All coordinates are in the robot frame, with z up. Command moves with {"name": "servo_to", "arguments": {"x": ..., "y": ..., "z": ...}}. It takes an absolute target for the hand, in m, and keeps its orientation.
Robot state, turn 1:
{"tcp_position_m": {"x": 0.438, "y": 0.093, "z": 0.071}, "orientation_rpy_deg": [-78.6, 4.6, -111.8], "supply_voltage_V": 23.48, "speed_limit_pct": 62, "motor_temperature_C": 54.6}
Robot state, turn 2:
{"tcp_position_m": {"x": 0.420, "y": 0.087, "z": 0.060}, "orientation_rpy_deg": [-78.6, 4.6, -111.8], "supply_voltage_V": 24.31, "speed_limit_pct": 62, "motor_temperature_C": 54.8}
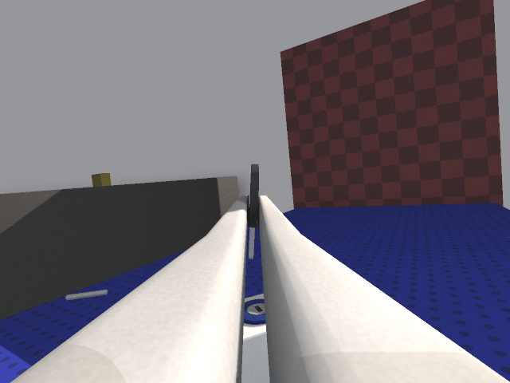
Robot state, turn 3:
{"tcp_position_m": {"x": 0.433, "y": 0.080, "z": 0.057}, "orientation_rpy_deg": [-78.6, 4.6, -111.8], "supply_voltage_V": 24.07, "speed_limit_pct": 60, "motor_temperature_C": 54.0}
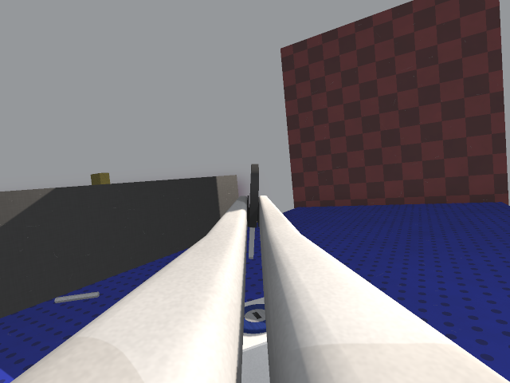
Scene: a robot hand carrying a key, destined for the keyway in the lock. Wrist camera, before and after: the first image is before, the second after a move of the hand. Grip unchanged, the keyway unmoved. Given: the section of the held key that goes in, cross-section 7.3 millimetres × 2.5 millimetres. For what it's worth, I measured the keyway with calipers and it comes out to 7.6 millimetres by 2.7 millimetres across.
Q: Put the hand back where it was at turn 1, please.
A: {"name": "servo_to", "arguments": {"x": 0.438, "y": 0.093, "z": 0.071}}
